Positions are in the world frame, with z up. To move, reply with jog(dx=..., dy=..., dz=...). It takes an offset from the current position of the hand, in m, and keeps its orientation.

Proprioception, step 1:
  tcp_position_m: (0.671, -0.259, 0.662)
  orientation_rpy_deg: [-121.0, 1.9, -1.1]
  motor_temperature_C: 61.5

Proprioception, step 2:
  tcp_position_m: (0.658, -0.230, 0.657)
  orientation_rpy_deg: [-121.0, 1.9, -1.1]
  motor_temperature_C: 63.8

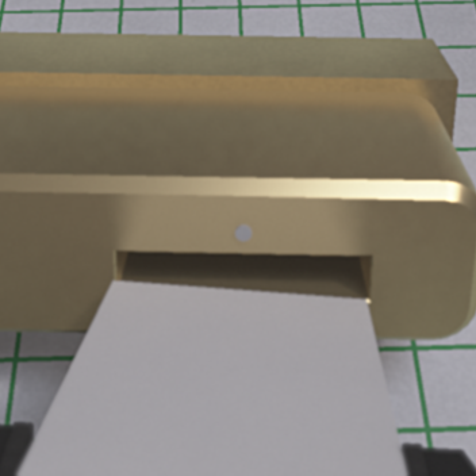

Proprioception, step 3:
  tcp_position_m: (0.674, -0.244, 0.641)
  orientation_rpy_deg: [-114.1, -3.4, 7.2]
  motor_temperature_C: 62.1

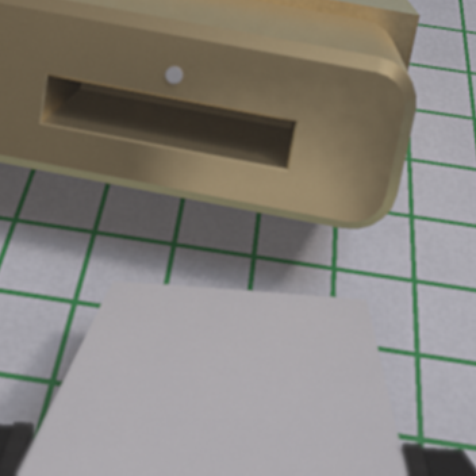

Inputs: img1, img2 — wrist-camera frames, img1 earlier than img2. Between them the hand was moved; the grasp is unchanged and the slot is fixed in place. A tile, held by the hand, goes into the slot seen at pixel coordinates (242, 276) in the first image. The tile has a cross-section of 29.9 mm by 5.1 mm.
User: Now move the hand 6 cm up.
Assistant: jog(dx=0.000, dy=0.000, dz=0.060)
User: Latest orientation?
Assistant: [-114.1, -3.4, 7.2]
